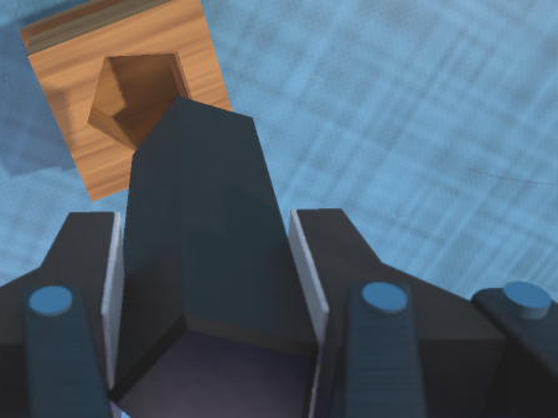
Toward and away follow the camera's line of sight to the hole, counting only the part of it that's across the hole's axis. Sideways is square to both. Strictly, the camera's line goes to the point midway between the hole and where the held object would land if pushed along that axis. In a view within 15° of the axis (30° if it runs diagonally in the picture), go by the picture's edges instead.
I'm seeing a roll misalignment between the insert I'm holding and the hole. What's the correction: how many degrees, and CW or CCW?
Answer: 17° CCW
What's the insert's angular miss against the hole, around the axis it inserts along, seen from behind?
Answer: 17 degrees clockwise
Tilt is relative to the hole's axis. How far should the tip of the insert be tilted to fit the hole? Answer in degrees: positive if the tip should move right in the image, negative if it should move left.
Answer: -11°
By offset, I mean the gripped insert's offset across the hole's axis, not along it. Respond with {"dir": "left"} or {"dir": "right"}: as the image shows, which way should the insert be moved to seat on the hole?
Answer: {"dir": "left"}
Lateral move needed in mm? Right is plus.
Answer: -6.3 mm
